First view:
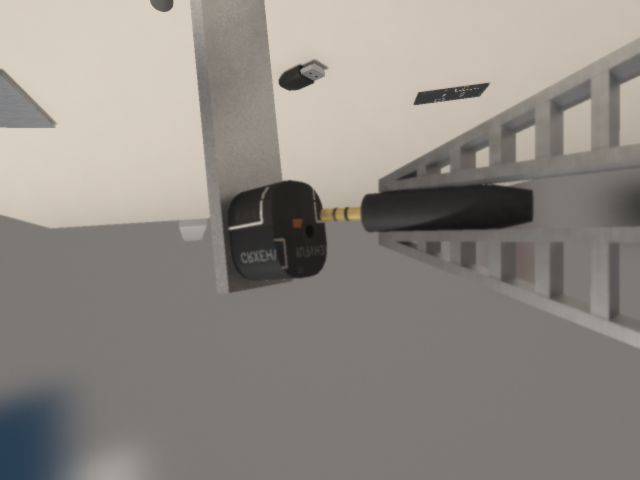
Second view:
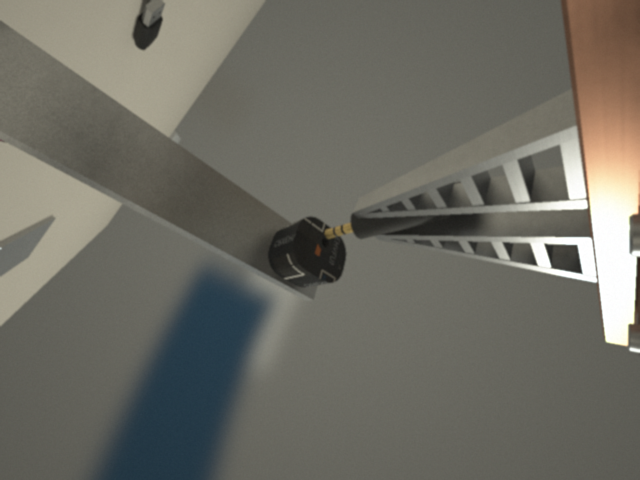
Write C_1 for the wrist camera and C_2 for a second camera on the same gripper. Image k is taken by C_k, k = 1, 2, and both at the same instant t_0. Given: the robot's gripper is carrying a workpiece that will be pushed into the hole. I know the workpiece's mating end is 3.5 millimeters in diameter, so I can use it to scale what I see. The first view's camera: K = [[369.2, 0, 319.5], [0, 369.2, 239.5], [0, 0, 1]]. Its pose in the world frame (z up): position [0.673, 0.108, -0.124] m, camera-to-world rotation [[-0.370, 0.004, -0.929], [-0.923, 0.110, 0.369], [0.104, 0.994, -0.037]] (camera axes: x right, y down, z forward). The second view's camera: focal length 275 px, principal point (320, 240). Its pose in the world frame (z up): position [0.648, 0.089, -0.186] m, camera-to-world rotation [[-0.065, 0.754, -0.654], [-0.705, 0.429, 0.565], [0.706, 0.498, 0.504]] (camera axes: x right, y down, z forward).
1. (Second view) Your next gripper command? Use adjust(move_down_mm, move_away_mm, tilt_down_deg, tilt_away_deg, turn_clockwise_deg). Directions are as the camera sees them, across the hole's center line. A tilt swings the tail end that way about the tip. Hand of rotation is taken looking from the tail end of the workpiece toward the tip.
adjust(2.8, 2.6, -3, -6, 0)
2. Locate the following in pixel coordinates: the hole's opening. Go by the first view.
(309, 231)
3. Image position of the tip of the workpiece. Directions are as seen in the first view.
(322, 215)
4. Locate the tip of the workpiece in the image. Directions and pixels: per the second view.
(326, 234)
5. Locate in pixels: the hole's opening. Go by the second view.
(325, 242)
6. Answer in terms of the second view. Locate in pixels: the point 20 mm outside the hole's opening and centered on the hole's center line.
(365, 229)
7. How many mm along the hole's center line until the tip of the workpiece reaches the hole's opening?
4.7 mm
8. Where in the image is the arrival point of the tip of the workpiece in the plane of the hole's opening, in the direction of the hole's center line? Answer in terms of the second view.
(318, 237)
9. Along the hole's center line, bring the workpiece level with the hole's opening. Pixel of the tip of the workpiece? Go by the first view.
(308, 217)
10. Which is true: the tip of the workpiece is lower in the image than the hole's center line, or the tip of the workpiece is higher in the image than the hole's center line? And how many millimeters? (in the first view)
Higher, 3.8 mm
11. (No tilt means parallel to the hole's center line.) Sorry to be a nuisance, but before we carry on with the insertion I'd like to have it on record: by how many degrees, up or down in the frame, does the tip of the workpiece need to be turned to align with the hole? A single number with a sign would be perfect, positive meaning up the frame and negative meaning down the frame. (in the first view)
-6°
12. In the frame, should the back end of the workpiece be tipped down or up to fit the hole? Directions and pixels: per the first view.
up
